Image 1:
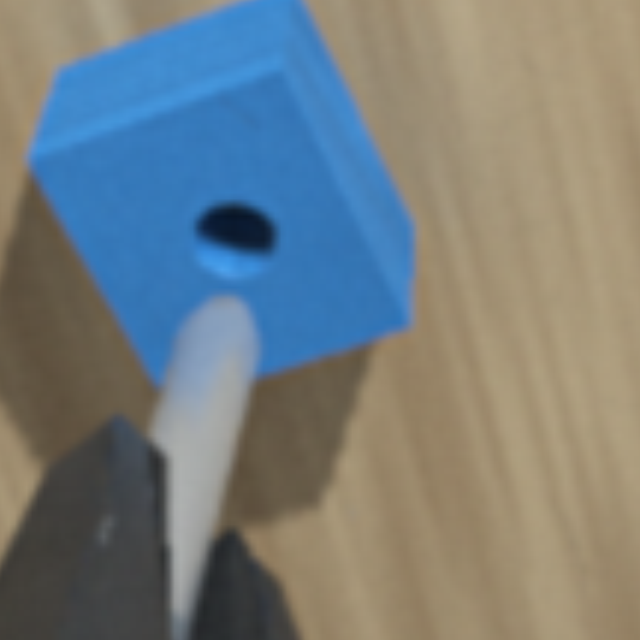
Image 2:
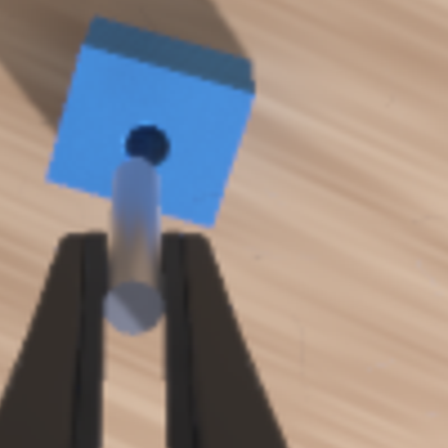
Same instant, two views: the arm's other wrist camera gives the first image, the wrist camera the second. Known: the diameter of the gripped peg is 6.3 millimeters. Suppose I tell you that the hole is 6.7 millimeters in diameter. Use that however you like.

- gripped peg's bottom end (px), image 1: (226, 316)
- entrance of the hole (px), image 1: (235, 239)
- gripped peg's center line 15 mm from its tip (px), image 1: (192, 433)
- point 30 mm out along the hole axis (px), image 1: (194, 483)
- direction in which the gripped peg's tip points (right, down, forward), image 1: [0.14, -0.45, 0.88]
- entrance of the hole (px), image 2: (146, 146)
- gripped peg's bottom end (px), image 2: (136, 169)
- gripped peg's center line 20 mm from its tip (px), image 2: (135, 238)
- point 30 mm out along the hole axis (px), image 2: (130, 250)
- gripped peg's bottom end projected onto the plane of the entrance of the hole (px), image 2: (140, 142)
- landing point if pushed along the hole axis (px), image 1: (237, 250)
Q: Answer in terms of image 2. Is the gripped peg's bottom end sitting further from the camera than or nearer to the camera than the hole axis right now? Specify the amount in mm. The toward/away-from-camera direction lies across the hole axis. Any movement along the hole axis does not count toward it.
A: 0 mm
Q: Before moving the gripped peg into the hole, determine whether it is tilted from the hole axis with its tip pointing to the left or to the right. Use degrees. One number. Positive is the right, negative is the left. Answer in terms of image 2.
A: -4
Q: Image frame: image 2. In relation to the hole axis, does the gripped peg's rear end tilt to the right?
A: yes
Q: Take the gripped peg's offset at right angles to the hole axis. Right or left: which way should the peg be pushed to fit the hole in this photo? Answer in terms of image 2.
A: It should be pushed to the right.
